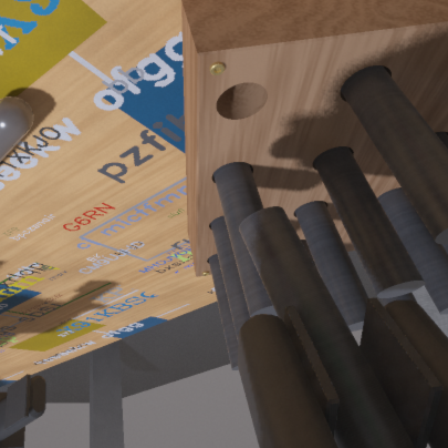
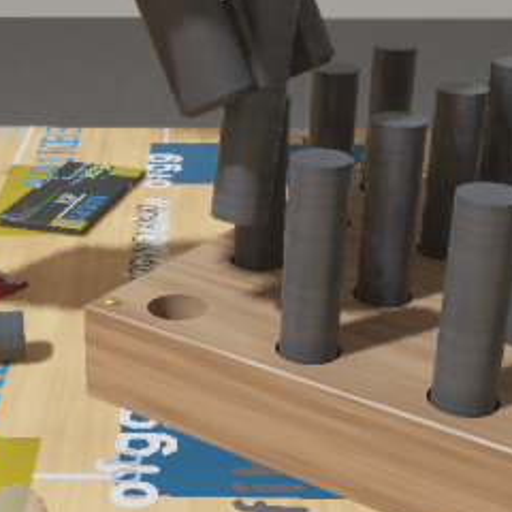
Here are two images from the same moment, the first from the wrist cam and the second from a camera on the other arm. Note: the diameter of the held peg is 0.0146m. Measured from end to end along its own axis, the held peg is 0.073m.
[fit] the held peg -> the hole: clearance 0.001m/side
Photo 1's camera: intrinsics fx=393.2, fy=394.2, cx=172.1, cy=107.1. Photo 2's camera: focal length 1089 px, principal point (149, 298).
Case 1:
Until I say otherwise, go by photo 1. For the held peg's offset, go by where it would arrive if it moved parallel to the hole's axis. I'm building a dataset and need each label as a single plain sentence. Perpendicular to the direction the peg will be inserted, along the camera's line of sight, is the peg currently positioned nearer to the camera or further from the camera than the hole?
It is positioned further from the camera.
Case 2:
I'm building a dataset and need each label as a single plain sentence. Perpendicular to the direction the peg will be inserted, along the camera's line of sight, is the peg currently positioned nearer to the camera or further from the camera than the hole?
It is positioned further from the camera.
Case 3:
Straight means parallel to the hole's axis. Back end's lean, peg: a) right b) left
a
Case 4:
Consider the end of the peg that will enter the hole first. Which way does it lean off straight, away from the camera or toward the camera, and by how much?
Toward the camera, 3°
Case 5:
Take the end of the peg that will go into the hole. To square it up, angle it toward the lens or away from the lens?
Away from the lens
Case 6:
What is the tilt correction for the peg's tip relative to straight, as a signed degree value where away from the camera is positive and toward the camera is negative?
+3°
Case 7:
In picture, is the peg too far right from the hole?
No
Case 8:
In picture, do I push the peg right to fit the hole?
Yes
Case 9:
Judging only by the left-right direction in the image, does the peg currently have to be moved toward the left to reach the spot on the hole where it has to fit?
No
